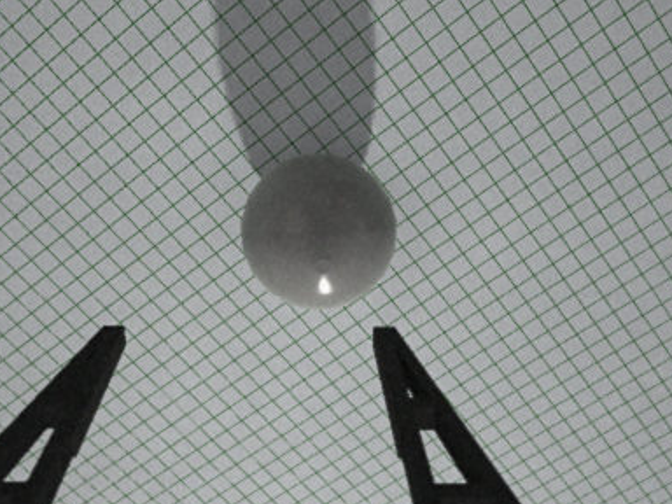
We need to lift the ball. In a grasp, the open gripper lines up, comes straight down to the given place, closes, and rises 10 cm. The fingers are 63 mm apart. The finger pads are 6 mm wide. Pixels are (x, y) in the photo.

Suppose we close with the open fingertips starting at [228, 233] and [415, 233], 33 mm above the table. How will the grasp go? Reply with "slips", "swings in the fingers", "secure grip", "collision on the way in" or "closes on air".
secure grip
